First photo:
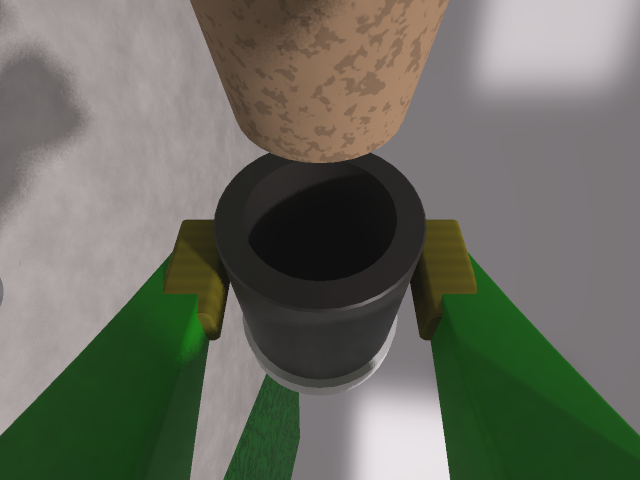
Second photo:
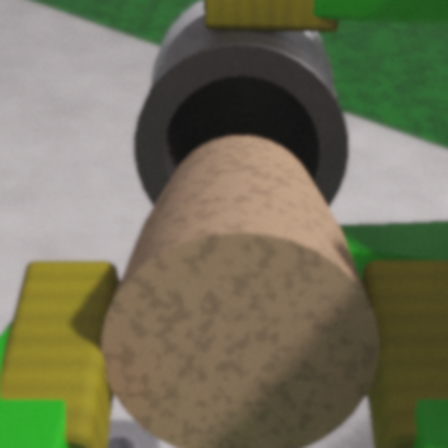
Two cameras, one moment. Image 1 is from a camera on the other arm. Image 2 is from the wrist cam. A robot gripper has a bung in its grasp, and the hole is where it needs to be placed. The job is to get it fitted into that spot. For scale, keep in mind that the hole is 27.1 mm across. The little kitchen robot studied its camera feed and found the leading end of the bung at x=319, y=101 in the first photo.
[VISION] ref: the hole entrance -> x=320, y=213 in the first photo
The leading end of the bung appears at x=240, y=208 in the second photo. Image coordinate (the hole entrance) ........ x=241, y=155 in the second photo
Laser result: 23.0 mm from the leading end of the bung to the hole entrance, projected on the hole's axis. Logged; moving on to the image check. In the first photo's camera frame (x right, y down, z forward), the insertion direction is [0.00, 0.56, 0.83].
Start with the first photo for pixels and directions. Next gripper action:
It's lined up and straight, so slide it straight in.

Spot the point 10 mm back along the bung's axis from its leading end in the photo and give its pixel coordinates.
x=319, y=21

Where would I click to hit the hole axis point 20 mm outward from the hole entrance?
x=320, y=120

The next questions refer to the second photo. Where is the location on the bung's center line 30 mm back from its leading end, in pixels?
x=240, y=318

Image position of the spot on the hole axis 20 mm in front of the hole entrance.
x=240, y=200

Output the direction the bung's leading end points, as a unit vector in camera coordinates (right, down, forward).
[0.00, -0.51, 0.86]

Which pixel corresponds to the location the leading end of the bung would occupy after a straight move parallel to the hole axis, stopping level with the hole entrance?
x=241, y=155

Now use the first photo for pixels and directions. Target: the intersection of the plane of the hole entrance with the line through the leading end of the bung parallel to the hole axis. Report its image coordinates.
x=319, y=213

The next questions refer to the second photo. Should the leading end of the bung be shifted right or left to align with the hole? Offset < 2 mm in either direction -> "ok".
ok

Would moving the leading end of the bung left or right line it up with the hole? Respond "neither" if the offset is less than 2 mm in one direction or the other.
neither
